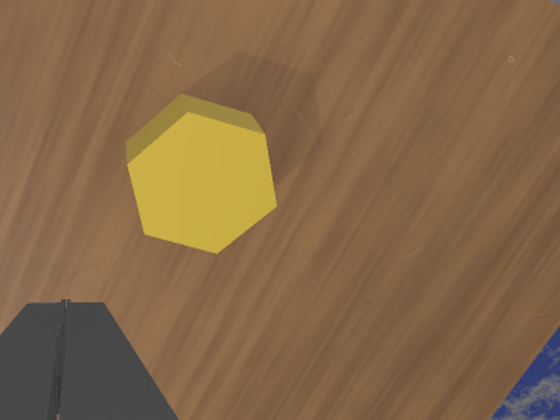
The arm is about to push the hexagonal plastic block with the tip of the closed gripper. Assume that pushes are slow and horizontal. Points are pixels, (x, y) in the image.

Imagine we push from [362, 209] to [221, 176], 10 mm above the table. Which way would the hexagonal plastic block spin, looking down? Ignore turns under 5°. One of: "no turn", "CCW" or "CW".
no turn

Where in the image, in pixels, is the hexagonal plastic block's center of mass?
[198, 173]

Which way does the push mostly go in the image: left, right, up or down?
left
